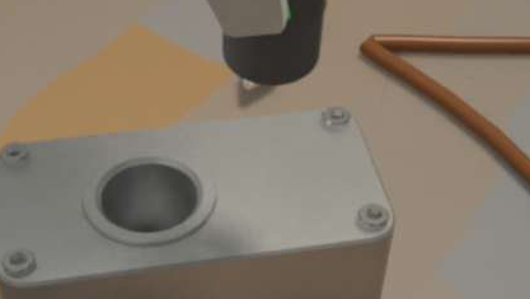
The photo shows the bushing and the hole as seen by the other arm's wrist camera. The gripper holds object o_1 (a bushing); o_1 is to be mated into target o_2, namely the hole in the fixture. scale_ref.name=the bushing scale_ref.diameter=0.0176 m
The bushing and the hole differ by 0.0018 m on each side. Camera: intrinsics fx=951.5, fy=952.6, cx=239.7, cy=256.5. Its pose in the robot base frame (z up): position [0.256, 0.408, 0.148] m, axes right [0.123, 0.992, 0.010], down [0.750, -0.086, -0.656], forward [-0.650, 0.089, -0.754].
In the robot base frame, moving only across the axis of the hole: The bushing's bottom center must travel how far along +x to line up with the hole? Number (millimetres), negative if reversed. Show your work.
Move right ≈ -24.7 mm, along [0.08, 1.00, 0.00]
Move to the far side ≈ 7.1 mm, along [-1.00, 0.08, 0.00]
x: -24.7 × 0.08 + 7.1 × -1.0 = -9.1 mm
So: -9.1
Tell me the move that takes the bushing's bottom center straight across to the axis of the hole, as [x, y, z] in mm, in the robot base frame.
[-9.1, -24.0, 0.0]
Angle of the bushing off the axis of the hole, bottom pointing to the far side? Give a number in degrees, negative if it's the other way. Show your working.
If it were straight, the bushing would be seen about 53° from end-on
It's seen about 46° from end-on
Its back end leans 53 - 46 = 7° to the near side, so its bottom points to the far side
So: +7
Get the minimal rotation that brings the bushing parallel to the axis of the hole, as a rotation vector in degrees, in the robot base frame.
[-1, -7, 0]
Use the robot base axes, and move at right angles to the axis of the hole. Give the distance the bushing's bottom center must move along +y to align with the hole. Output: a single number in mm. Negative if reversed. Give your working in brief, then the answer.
Move right ≈ -24.7 mm, along [0.08, 1.00, 0.00]
Move to the far side ≈ 7.1 mm, along [-1.00, 0.08, 0.00]
y: -24.7 × 1.0 + 7.1 × 0.08 = -24.1 mm
So: -24.1
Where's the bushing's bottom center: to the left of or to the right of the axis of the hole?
Right
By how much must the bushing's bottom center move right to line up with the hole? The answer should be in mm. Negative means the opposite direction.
-24.7
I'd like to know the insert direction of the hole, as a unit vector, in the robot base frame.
[0.00, 0.00, -1.00]
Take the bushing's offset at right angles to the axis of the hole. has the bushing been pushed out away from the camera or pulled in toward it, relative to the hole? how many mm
pulled in toward the camera, 7.1 mm
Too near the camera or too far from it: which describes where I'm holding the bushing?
Too near the camera.
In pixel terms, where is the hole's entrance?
(149, 193)
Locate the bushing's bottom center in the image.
(271, 50)
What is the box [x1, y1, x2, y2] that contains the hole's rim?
[100, 159, 197, 228]
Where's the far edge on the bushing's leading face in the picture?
(268, 17)
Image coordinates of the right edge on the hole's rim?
(197, 192)
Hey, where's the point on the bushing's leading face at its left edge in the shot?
(222, 51)
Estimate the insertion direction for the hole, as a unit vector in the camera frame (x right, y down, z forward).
[-0.01, 0.66, 0.75]
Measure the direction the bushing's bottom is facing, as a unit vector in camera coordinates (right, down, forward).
[-0.01, 0.56, 0.83]
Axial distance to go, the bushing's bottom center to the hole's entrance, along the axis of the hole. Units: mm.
42.8 mm
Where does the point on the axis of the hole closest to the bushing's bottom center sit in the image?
(134, 29)
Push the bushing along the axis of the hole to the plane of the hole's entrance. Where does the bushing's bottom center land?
(264, 214)
